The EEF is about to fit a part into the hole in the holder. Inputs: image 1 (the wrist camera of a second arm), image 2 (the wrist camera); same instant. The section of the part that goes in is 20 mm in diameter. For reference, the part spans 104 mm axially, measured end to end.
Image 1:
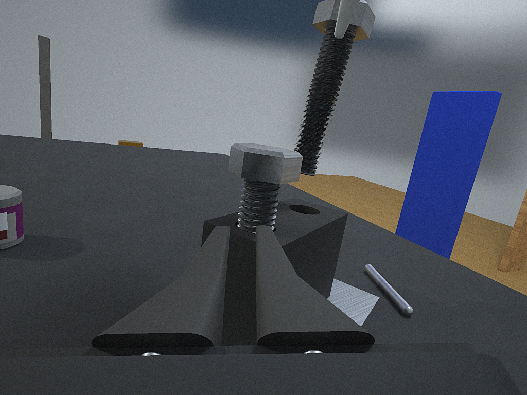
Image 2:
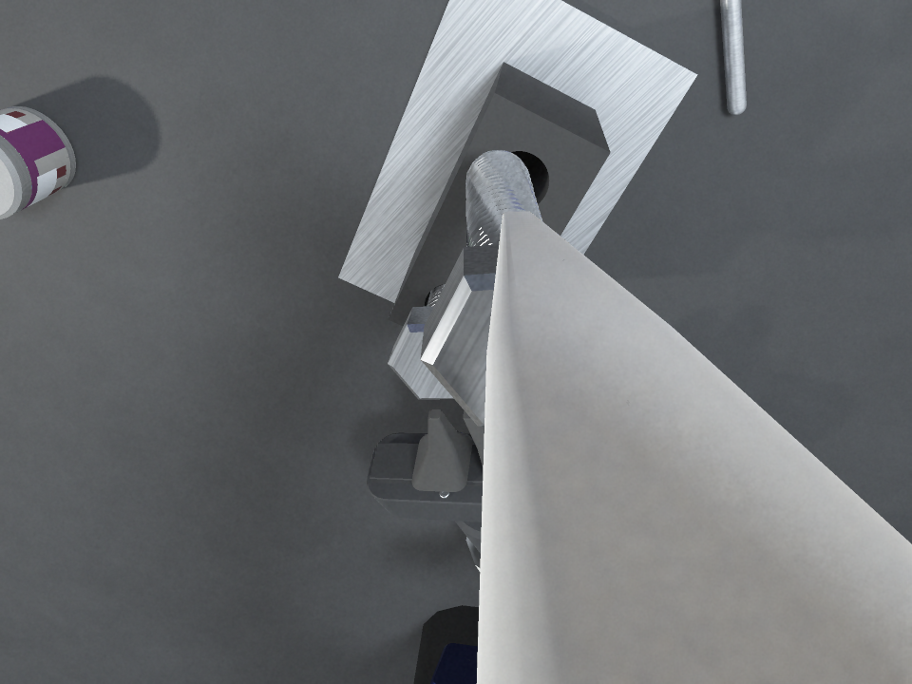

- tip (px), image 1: [301, 172]
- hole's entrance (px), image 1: [304, 209]
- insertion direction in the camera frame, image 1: [-0.14, 0.96, 0.24]
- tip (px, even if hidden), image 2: [497, 180]
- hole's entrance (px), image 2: [518, 182]
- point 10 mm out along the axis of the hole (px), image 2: [517, 191]
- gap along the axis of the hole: 23.6 mm
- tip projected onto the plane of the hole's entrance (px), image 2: [501, 158]
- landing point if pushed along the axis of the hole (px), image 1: [295, 204]

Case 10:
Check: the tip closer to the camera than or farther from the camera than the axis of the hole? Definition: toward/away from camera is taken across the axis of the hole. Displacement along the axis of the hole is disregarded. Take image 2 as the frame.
closer

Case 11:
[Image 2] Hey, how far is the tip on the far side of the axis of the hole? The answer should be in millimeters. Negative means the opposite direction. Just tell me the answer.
-7.5

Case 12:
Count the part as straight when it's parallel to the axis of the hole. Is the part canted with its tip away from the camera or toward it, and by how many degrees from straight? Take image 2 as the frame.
Tip away from the camera, 2°

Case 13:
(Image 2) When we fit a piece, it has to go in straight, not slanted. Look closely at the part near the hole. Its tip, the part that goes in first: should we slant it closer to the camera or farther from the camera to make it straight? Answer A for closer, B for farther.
A
